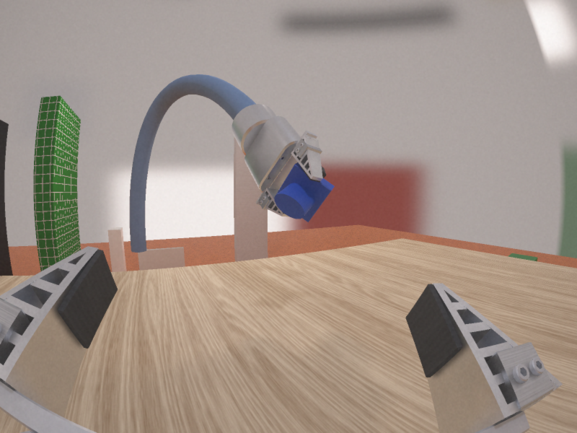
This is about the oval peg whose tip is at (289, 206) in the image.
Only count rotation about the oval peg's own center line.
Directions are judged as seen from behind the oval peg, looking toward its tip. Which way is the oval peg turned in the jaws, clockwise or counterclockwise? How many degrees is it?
4.2° clockwise
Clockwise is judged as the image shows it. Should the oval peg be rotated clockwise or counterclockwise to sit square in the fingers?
clockwise
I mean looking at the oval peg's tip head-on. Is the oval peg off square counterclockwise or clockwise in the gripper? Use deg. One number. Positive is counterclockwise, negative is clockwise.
4.2
